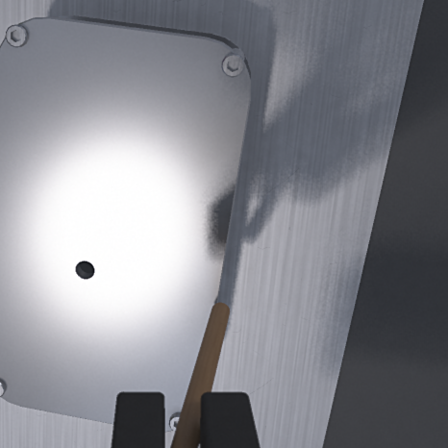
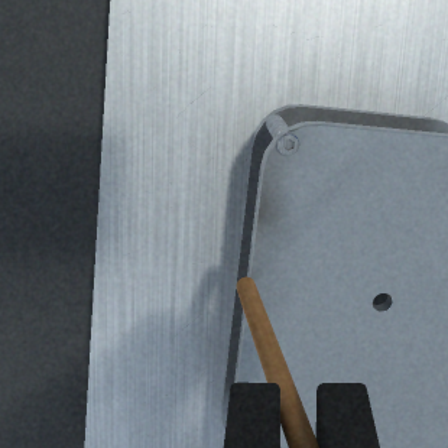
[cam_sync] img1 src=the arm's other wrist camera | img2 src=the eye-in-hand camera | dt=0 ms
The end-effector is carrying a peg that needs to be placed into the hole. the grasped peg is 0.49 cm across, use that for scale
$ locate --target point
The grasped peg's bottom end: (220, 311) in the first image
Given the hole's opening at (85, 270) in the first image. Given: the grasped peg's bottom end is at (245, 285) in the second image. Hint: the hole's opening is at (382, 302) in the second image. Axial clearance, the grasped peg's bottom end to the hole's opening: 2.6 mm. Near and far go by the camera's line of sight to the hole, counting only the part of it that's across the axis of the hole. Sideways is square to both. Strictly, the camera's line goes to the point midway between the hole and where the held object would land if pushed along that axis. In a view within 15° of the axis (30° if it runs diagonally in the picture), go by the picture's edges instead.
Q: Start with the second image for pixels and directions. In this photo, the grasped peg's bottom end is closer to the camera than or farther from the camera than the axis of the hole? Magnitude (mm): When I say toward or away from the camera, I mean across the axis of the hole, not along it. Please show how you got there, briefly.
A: The second image: tip at (245, 285), hole at (382, 302)
The first image: tip at (220, 311), hole at (85, 270)
Let g be the gap along the axis, d the offset away from the second image's camera, and s the offset to the right in the second image
s ≈ -31.2 mm
In the second image it looks -21.2 mm out along the axis: 0.52 g + 0.84 d + 0.14 s = -21.2
In the first image it looks -9.6 mm out along the axis: 0.45 g - 0.54 d + 0.72 s = -9.6
Solving: g = 2.6 mm, d = -21.7 mm
Answer: 21.7 mm closer
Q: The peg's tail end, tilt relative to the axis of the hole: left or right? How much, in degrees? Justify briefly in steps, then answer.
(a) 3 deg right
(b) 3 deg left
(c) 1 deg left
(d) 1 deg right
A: Tip at (245, 285)
50 mm back along its center line: (288, 403)
If it were straight, that would be at (269, 402)
The difference has a component of 16.1 px right
At about 5.44 px/mm, that's 16.1 / 5.44 = 3.0 mm
Its tail end leans asin(3.0 / 50) = 3° that way, so its tip points left
Answer: a
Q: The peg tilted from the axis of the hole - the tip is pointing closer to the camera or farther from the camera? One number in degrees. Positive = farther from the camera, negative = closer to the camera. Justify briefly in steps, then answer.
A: Tip at (245, 285)
50 mm back along its center line: (288, 403)
If it were straight, that would be at (269, 402)
The difference has a component of 9.0 px farther from the camera
At about 4.68 px/mm, that's 9.0 / 4.68 = 1.9 mm
Its tail end leans asin(1.9 / 50) = 2° that way, so its tip points closer to the camera
Answer: -2
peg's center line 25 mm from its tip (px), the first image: (208, 357)
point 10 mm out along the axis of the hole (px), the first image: (75, 285)
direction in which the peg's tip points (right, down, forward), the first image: [0.20, -0.25, 0.95]
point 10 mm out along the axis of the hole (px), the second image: (393, 320)
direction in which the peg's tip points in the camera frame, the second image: [-0.20, -0.28, 0.94]
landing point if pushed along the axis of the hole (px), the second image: (244, 281)
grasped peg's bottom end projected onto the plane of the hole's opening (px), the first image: (221, 306)
